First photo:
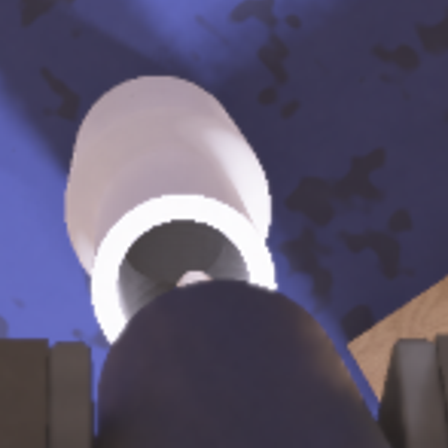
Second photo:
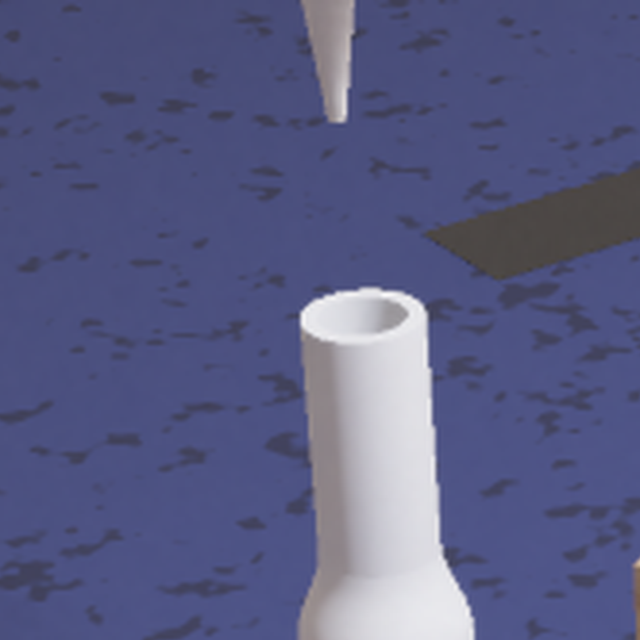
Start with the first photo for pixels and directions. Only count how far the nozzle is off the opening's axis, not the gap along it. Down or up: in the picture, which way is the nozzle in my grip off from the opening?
up
